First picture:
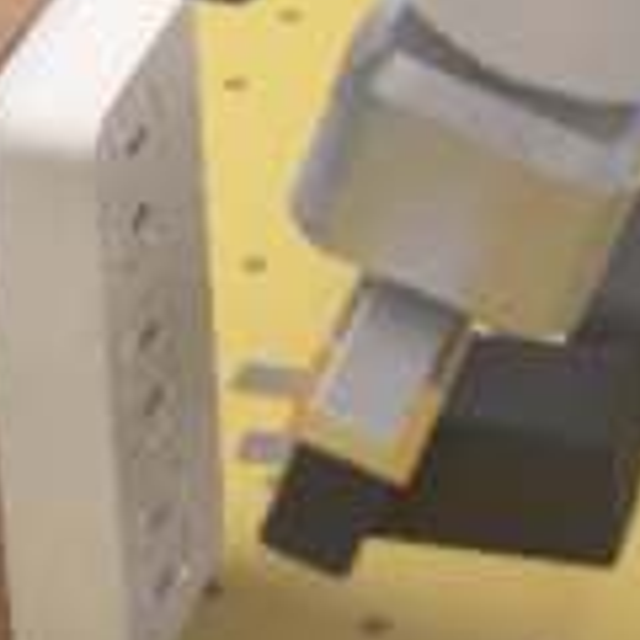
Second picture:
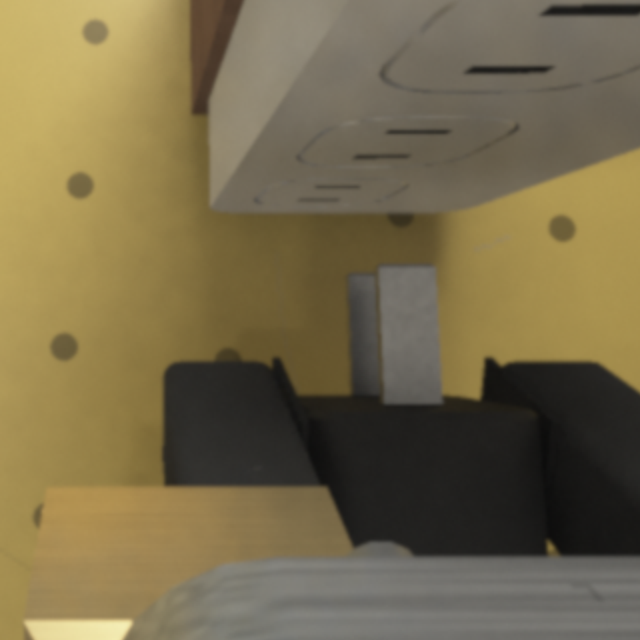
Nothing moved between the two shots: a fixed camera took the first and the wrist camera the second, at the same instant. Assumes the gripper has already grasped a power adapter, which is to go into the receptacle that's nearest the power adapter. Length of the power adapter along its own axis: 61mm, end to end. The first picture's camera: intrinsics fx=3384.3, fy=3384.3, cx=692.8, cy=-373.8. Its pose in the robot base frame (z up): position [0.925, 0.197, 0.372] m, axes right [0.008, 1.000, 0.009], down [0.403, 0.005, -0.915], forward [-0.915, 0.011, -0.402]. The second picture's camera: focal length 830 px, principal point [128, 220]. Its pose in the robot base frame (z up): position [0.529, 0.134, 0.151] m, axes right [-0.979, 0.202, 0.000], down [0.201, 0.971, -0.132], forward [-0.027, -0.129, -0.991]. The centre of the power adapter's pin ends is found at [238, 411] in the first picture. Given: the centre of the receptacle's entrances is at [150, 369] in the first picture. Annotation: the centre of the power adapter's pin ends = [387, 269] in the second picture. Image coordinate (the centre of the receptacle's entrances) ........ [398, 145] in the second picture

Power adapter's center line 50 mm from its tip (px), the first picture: [555, 451]
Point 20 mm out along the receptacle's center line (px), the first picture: [275, 385]
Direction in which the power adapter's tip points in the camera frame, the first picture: [-0.98, -0.08, 0.18]
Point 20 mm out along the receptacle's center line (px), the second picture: [406, 320]
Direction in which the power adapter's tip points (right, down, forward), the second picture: [0.00, -0.99, 0.14]
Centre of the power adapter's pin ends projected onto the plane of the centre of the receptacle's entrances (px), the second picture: [382, 155]
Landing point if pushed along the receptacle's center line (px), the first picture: [152, 399]

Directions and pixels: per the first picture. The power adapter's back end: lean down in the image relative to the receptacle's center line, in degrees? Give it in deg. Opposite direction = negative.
0

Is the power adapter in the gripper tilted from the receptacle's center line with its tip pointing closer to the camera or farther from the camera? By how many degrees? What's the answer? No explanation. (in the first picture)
0°

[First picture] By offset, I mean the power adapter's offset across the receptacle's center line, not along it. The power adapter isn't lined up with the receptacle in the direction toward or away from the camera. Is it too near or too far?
Too far

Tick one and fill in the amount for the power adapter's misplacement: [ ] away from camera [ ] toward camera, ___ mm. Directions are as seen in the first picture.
Away from camera, 3.3 mm
